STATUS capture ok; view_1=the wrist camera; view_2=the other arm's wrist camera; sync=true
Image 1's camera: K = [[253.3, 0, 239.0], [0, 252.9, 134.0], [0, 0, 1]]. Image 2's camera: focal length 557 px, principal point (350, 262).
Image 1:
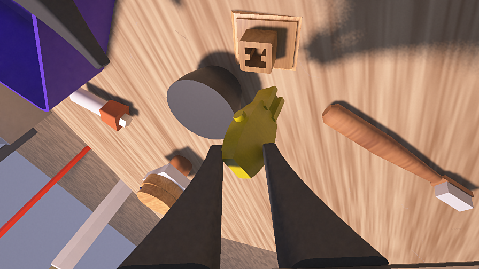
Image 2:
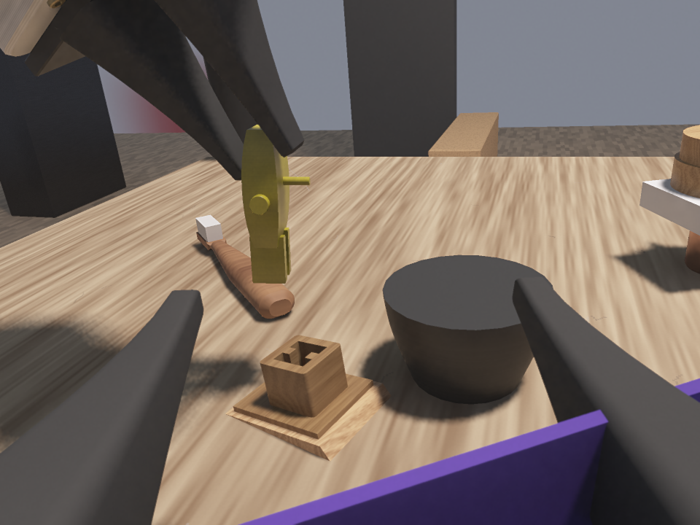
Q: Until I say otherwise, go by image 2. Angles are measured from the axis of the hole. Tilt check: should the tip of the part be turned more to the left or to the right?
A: right

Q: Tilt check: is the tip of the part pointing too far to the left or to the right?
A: left

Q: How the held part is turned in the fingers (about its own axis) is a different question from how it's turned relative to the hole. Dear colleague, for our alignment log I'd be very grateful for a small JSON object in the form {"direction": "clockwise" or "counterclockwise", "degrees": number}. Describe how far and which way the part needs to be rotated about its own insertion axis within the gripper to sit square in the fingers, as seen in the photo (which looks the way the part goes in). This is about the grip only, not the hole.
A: {"direction": "clockwise", "degrees": 36}

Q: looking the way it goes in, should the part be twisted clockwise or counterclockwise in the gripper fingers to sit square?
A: clockwise

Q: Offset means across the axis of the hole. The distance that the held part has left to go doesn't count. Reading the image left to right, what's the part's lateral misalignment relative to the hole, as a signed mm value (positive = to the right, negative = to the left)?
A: -3.7 mm

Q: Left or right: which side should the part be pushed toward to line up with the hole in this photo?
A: right

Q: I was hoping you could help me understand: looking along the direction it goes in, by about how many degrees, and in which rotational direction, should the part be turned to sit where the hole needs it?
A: 31° clockwise

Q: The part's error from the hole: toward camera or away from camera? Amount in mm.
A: Away from camera, 16.4 mm.

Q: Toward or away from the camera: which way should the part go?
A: Toward the camera

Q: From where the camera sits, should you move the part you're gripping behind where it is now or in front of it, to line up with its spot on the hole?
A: In front
